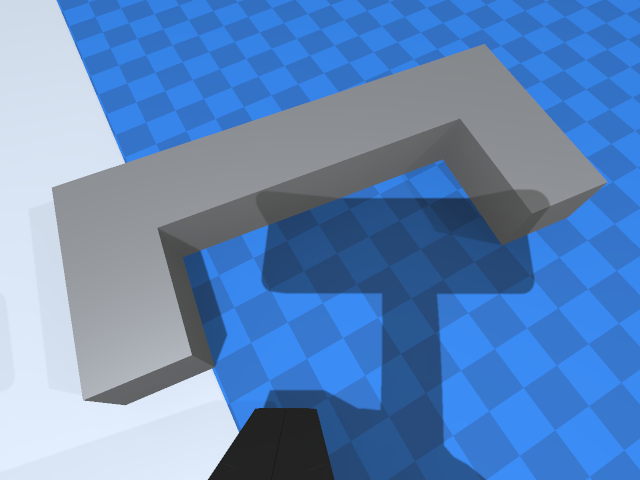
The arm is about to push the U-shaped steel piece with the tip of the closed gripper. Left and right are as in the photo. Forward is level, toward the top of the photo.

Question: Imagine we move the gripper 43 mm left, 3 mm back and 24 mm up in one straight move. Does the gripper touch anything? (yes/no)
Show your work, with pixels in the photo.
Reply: Path of the gripper's tip: (287, 418) to (36, 430)
Height above the table: 8 mm to 32 mm
Nothing is in the way.
Answer: no
